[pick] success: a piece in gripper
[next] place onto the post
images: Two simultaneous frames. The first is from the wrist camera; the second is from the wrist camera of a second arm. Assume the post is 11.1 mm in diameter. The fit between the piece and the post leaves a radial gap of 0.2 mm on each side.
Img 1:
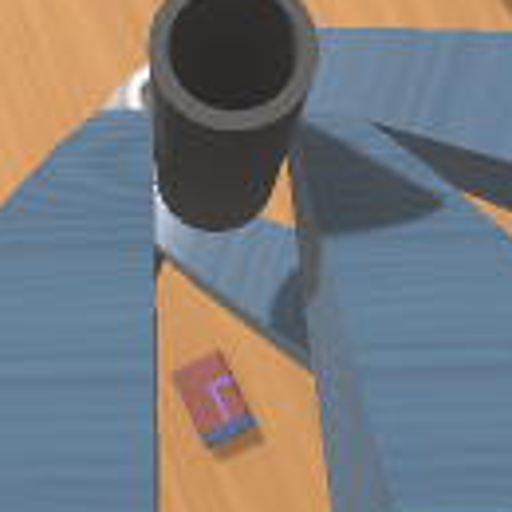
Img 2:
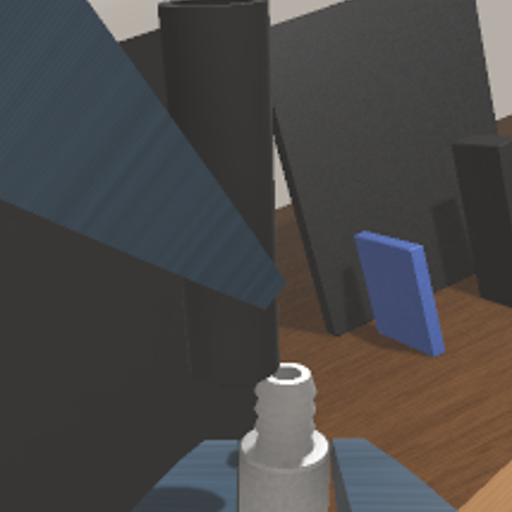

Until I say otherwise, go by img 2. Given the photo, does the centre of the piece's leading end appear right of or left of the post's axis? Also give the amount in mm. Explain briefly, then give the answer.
Leading end at (234, 366), post at (286, 373)
Gap along the axis ≈ 6.8 mm
Pushed straight on, it lands at (234, 402)
Its miss has a component of 51.0 px left
Scale that way ≈ 5.78 px/mm
Offset = 51.0 / 5.78 = 8.8 mm
=> Left, 8.8 mm
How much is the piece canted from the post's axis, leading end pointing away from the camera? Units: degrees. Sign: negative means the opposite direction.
1
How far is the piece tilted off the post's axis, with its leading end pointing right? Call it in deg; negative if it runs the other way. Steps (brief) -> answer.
Leading end at (234, 366)
50 mm back along its center line: (215, 37)
If it were straight, that would be at (229, 36)
The difference has a component of 13.9 px left
At about 7.35 px/mm, that's 13.9 / 7.35 = 1.9 mm
Its back end leans asin(1.9 / 50) = 2° that way, so its leading end points right
=> 2
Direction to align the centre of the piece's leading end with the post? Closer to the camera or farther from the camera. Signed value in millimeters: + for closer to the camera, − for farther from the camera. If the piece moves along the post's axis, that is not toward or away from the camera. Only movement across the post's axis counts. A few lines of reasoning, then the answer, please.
Img 2: leading end at (234, 366), post at (286, 373)
Img 1: leading end at (215, 172), post at (160, 95)
Let g be the gap along the axis, d the offset away from img 2's camera, and s the offset to the right in img 2
s ≈ -8.8 mm
In img 2 it looks 1.0 mm out along the axis: 0.89 g + 0.45 d + 0.01 s = 1.0
In img 1 it looks 6.5 mm across the axis (right is positive): -0.92 d + 0.39 s = 6.5
Solving: g = 6.7 mm, d = -10.8 mm
=> -10.8
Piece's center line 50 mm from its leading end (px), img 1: (231, 61)
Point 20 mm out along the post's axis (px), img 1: (158, 45)
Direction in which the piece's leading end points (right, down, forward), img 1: [-0.01, 0.30, 0.95]
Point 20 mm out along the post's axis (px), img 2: (287, 266)
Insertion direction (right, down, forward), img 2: [0.00, 0.88, 0.47]
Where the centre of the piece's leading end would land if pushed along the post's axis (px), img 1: (213, 185)
